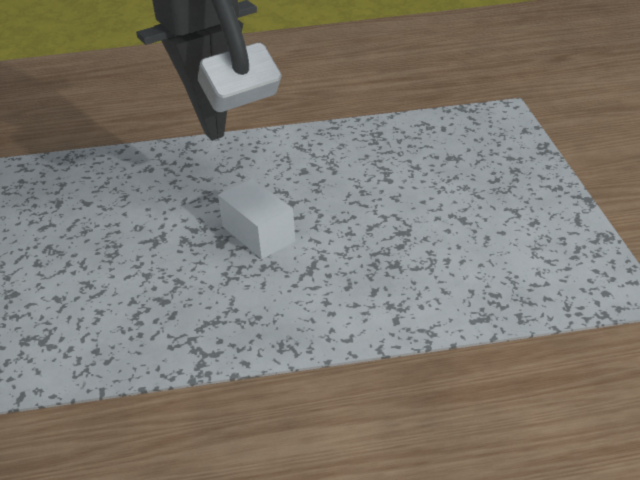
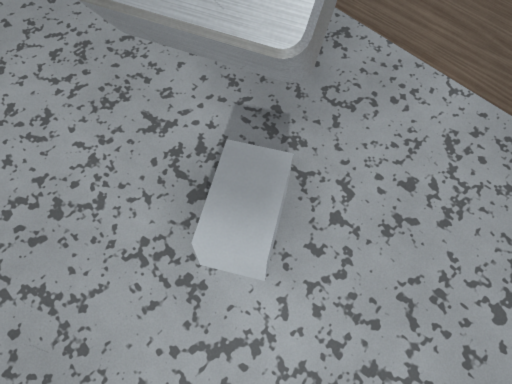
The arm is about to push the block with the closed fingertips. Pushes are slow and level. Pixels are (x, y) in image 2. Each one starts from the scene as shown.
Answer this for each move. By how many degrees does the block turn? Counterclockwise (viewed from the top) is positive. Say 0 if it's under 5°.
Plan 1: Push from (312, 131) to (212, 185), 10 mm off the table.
27
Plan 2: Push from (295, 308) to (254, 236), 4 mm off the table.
-15
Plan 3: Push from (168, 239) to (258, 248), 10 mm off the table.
52
